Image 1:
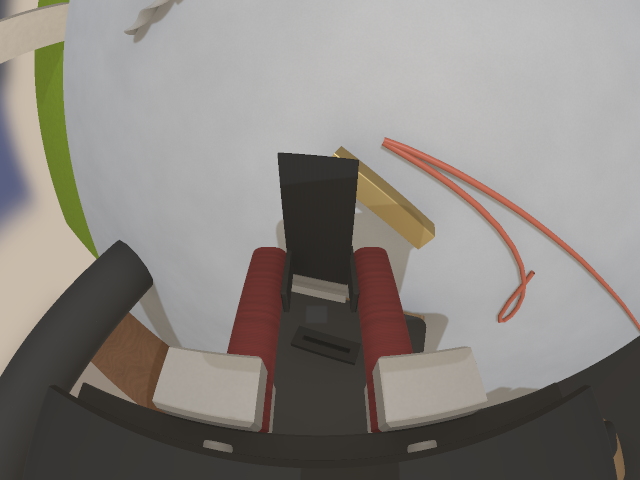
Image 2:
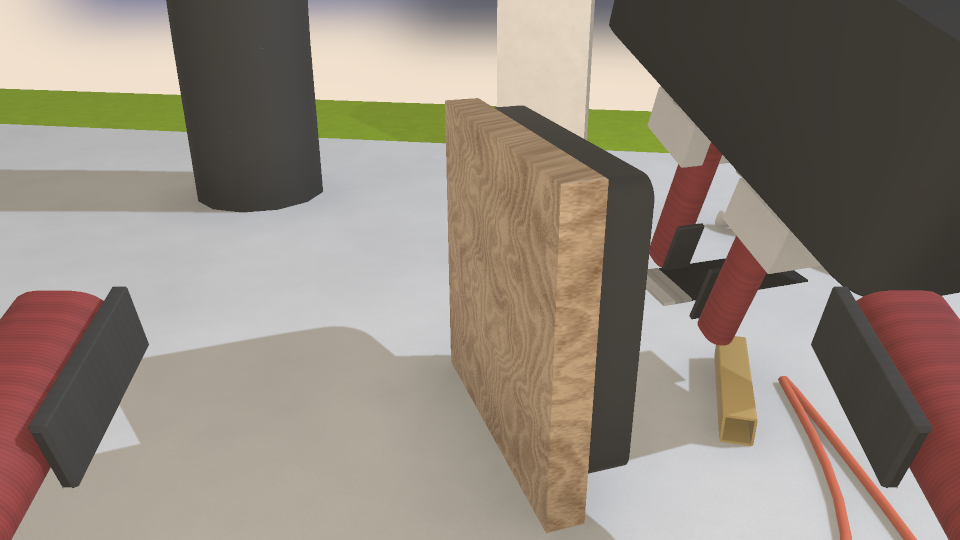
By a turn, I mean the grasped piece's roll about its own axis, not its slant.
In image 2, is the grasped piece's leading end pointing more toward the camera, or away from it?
toward
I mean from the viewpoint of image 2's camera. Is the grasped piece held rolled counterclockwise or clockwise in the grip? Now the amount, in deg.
16 degrees counterclockwise
